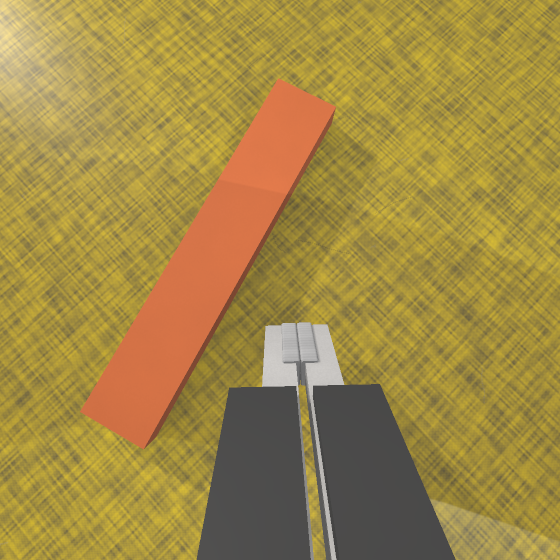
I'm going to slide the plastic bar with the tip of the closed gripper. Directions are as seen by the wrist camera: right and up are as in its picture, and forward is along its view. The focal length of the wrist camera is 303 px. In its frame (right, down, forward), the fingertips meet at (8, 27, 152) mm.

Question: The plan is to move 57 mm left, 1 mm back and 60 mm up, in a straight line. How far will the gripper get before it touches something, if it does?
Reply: About 25 mm

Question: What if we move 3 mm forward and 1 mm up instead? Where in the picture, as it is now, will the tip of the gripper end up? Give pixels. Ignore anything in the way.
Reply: (296, 331)
